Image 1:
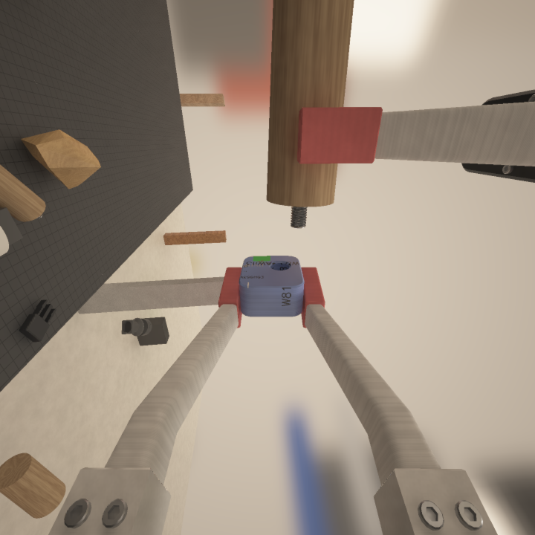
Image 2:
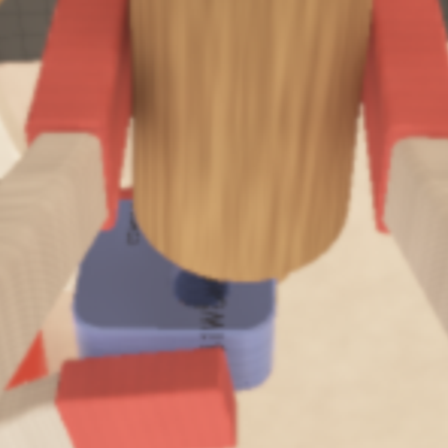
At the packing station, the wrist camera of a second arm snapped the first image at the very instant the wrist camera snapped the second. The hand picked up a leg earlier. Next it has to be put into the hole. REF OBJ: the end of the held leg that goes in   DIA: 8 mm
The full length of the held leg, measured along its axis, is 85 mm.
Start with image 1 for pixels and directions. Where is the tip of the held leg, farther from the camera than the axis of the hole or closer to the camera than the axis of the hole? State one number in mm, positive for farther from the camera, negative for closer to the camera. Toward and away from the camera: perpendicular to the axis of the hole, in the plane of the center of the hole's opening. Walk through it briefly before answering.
Image 1: tip at x=298, y=226, hole at x=280, y=265
Image 2: tip at x=238, y=249, hole at x=201, y=281
Let g be the gap along the axis, d the offset away from image 1's camera, and s the offset to the right in image 1
s ≈ 8.4 mm
In image 1 it looks 19.4 mm out along the axis: 0.9 g + 0.43 d - 0.02 s = 19.4
In image 2 it looks 5.8 mm across the axis (right is positive): 0.99 d - 0.13 s = 5.8
Solving: g = 18.4 mm, d = 7.0 mm
So: 7.0
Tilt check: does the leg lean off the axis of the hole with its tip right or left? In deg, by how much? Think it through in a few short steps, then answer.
Tip at x=298, y=226
50 mm back along its center line: x=306, y=106
If it were straight, that would be at x=303, y=106
The difference has a component of 2.6 px right
At about 2.47 px/mm, that's 2.6 / 2.47 = 1.1 mm
Its rear end leans asin(1.1 / 50) = 1° that way, so its tip points left
So: left, 1°
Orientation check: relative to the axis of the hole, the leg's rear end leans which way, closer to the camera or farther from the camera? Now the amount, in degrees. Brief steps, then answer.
If it were straight, the leg would be seen about 73° from end-on
It's seen about 75° from end-on
Its rear end leans 75 - 73 = 2° farther from the camera, so its tip points closer to the camera
So: farther, 2°
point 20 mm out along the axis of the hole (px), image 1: x=280, y=226
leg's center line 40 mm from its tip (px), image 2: x=248, y=48
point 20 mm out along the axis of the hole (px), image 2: x=199, y=198
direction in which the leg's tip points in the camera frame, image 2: [-0.04, 0.79, 0.61]
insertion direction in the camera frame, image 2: [-0.02, 0.80, 0.59]
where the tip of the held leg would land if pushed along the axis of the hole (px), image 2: x=237, y=325
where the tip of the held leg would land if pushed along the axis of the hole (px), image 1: x=296, y=260
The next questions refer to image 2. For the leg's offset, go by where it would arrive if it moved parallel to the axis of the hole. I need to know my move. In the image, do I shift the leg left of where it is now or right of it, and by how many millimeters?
Left of it, 6.0 mm
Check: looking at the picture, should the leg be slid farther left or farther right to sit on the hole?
Farther left
